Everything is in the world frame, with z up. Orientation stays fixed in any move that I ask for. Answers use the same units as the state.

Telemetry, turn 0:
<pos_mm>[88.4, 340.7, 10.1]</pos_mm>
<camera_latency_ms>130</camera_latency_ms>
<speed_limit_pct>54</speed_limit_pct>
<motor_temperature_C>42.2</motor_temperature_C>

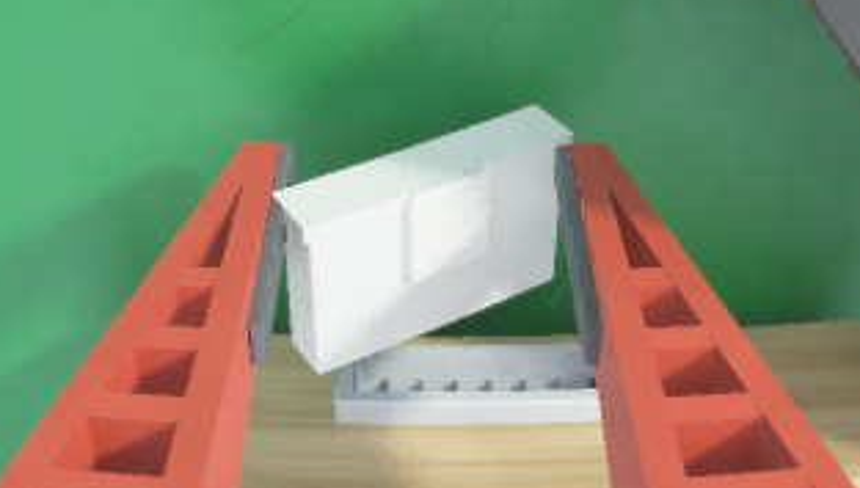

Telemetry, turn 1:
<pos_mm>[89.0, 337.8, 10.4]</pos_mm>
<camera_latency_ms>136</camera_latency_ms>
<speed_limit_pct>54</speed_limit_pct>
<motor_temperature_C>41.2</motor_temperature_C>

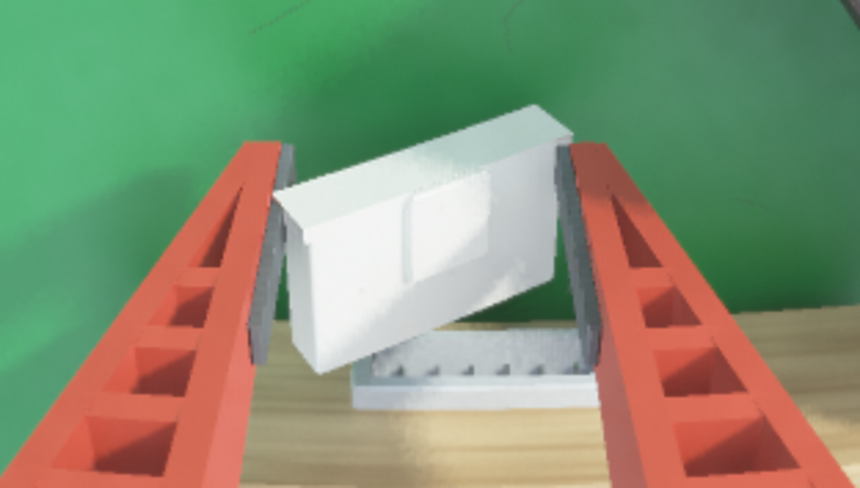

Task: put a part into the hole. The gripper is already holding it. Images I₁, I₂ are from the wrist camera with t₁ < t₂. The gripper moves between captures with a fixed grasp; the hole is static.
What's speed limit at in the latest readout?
54%
